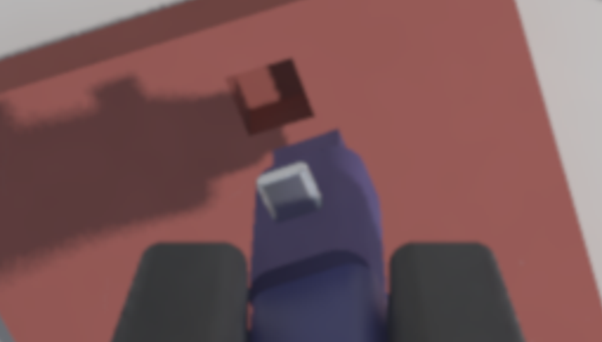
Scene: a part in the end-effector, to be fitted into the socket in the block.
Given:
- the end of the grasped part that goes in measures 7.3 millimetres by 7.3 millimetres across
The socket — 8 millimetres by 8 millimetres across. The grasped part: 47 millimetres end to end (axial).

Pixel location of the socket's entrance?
(270, 97)
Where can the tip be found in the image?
(318, 165)
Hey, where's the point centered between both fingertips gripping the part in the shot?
(318, 311)
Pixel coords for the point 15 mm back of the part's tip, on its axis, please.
(318, 243)
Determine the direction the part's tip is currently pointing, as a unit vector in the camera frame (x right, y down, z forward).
[0.00, -0.50, 0.87]
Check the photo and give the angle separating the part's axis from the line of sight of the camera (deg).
30
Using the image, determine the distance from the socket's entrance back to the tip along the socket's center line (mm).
11.6
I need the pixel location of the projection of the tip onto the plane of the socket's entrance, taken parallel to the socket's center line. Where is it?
(316, 112)
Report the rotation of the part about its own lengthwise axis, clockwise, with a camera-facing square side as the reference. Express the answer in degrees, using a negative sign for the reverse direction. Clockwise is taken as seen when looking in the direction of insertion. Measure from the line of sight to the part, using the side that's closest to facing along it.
-21
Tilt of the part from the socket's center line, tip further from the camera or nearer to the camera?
Further
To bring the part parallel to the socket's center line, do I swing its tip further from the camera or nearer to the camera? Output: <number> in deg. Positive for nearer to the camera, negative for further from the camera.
2
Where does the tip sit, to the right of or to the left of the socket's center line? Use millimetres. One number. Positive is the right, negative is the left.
5.2
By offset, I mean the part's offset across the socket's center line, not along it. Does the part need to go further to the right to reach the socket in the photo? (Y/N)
N
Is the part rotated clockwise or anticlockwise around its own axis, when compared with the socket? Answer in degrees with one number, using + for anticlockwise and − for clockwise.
3
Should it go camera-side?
Yes.
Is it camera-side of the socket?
No.
